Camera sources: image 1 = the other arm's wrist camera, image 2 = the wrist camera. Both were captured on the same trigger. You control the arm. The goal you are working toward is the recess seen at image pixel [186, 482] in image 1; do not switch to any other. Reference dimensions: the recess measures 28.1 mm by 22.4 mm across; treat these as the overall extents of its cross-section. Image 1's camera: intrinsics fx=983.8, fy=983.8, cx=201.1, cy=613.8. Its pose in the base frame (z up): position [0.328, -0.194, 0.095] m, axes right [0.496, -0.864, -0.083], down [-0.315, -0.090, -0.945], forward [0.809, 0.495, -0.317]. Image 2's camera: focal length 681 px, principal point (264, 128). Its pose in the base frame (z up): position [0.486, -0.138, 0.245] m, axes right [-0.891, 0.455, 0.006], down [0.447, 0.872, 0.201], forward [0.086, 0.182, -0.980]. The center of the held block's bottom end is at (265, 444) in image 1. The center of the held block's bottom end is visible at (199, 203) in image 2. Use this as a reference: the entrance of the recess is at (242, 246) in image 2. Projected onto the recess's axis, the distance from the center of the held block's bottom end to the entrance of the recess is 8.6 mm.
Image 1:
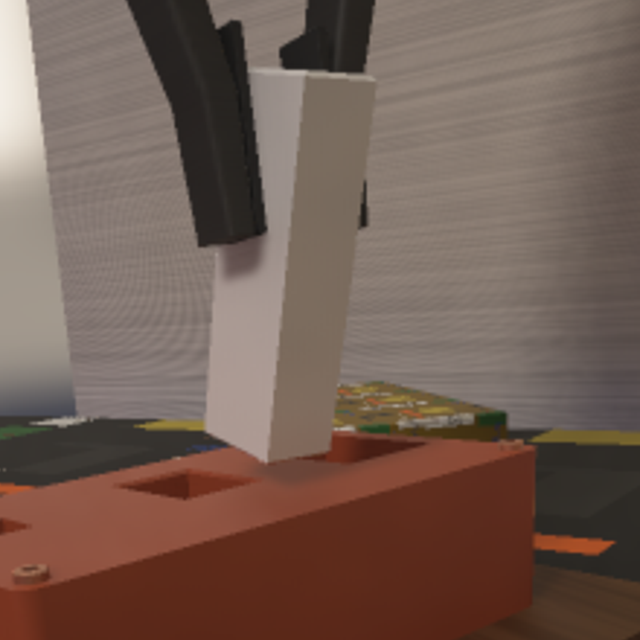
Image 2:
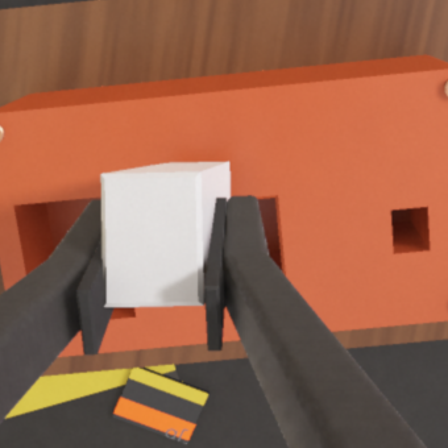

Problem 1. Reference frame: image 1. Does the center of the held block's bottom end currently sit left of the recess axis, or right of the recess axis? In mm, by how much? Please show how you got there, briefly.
Tip at (265, 444), recess at (186, 482)
Gap along the axis ≈ 8.6 mm
Pushed straight in, it lands at (268, 482)
Its miss has a component of 81.4 px right
Scale that way ≈ 4.28 px/mm
Offset = 81.4 / 4.28 = 19.0 mm
Answer: right, 19.0 mm
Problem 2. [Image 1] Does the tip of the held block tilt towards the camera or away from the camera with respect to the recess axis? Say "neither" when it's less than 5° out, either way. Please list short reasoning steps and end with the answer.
If it were straight, the held block would be seen about 81° from end-on
It's seen about 71° from end-on
Its tail end leans 81 - 71 = 10° towards the camera, so its tip points away from the camera
Answer: away
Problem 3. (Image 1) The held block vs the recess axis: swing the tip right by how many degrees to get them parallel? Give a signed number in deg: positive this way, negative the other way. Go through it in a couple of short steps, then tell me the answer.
Tip at (265, 444)
50 mm back along its center line: (288, 208)
If it were straight, that would be at (251, 207)
The difference has a component of 34.8 px right
At about 4.84 px/mm, that's 34.8 / 4.84 = 7.2 mm
Its tail end leans asin(7.2 / 50) = 8° that way, so its tip points left
Answer: 8
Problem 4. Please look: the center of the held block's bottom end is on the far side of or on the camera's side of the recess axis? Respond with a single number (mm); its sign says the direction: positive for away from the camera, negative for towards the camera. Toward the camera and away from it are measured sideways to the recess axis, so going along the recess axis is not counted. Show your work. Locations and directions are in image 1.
Image 1: tip at (265, 444), recess at (186, 482)
Image 2: tip at (199, 203), recess at (242, 246)
Let g be the gap along the axis, d the offset away from image 1's camera, and s the offset to the right in image 1
s ≈ 19.0 mm
In image 1 it looks 7.0 mm out along the axis: 0.98 g + 0.19 d - 0.01 s = 7.0
In image 2 it looks -11.2 mm out along the axis: 0.37 g + 0.81 d - 0.46 s = -11.2
Solving: g = 8.7 mm, d = -7.0 mm
Answer: -7.0
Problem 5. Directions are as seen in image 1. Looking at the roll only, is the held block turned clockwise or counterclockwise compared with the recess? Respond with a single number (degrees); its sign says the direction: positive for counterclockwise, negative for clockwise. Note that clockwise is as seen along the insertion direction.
-4
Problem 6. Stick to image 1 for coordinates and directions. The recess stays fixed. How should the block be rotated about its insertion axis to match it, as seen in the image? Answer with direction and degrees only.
counterclockwise 4 degrees
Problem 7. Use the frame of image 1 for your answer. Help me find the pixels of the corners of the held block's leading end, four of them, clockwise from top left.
(209, 435), (264, 426), (323, 454), (267, 464)
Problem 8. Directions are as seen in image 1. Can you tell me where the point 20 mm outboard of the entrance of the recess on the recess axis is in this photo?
(178, 397)
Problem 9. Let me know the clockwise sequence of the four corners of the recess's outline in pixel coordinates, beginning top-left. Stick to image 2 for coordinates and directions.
(200, 205), (275, 198), (283, 286), (211, 293)
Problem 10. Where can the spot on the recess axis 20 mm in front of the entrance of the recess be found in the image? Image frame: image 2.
(240, 273)
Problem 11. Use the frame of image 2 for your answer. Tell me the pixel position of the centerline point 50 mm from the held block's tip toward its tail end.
(172, 223)
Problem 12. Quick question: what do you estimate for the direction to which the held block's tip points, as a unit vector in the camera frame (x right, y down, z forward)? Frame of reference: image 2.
[0.02, 0.02, 1.00]
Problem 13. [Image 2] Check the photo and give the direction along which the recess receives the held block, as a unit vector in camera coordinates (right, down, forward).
[-0.01, -0.20, 0.98]
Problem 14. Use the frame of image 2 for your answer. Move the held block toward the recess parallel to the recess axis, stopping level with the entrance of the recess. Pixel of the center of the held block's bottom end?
(201, 194)
